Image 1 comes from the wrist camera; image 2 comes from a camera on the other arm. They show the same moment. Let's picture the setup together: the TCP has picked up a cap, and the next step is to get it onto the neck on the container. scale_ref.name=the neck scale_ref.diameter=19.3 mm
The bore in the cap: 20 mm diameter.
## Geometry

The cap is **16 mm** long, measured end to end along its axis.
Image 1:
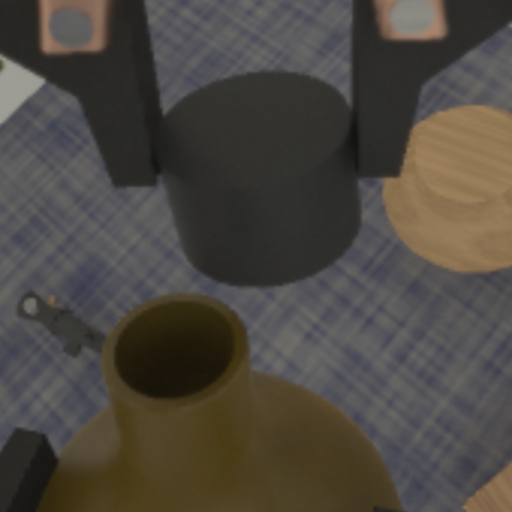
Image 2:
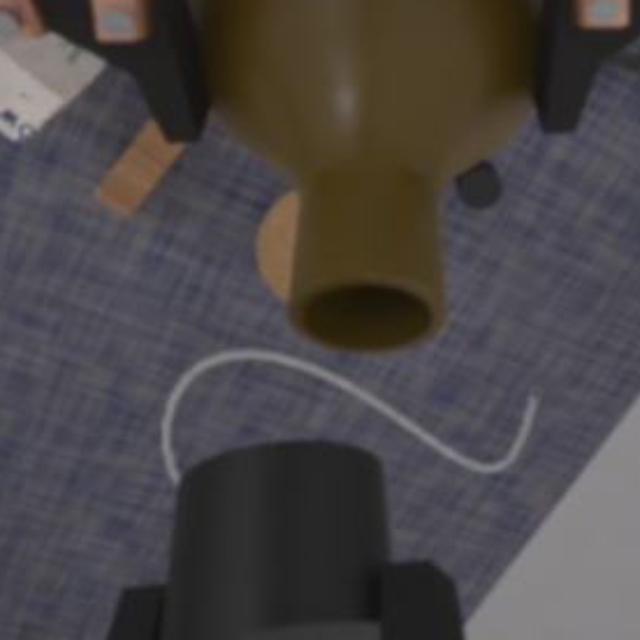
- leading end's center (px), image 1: [270, 221]
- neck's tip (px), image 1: [174, 347]
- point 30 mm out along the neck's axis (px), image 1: [142, 172]
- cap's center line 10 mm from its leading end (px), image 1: [258, 161]
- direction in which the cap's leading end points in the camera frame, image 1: [0.13, 0.81, 0.57]
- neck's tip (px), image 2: [367, 319]
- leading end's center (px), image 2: [283, 478]
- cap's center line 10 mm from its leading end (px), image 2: [282, 582]
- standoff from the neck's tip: 13.2 mm
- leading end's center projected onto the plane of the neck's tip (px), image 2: [294, 366]
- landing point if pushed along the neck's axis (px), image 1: [275, 291]
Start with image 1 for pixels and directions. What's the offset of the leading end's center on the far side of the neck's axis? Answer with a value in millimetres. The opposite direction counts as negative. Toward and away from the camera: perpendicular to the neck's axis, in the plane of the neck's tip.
7.0
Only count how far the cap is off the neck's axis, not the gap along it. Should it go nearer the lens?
Yes
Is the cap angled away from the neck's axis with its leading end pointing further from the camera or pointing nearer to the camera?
nearer
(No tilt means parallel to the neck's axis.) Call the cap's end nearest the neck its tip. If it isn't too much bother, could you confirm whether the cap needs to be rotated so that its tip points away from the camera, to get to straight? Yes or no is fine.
Yes
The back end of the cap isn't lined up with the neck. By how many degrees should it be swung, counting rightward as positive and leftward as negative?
+5.2°
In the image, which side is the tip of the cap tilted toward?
Right
